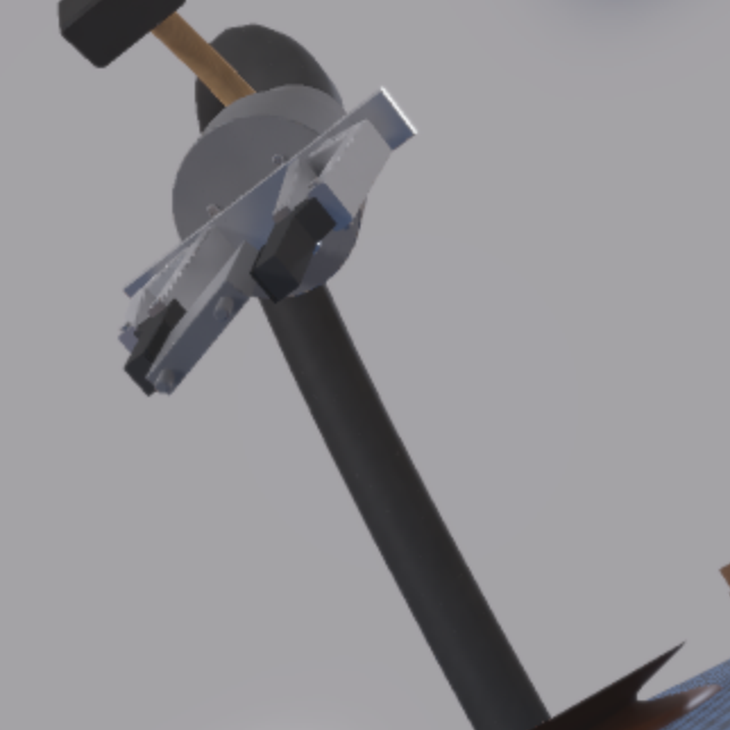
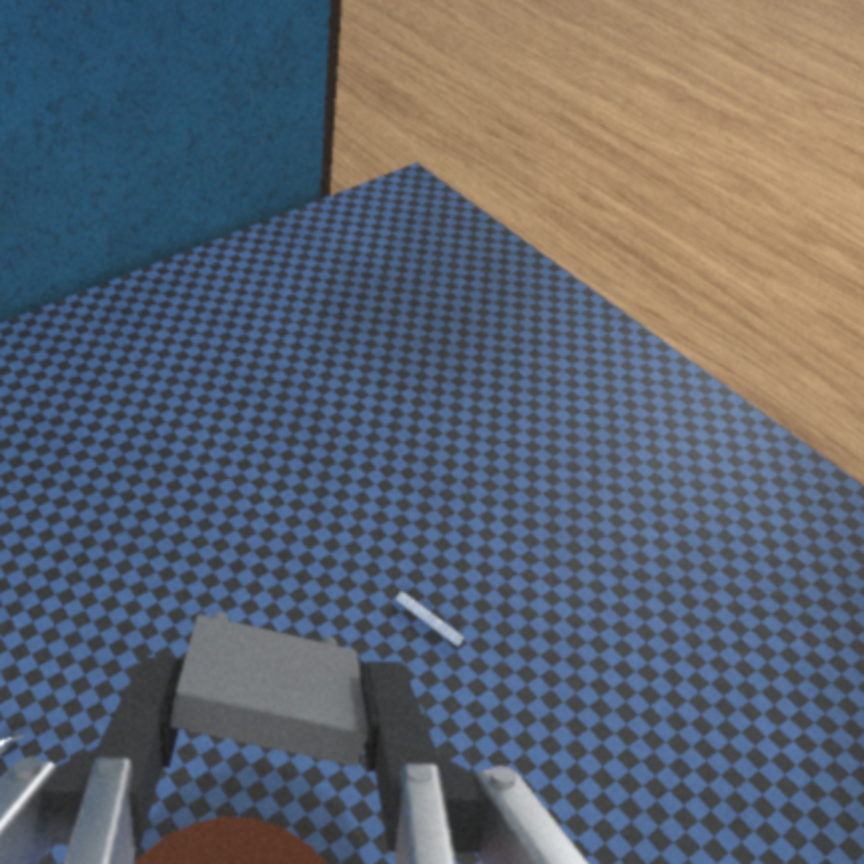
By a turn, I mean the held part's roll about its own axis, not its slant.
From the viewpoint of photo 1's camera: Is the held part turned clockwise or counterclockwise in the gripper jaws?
counterclockwise
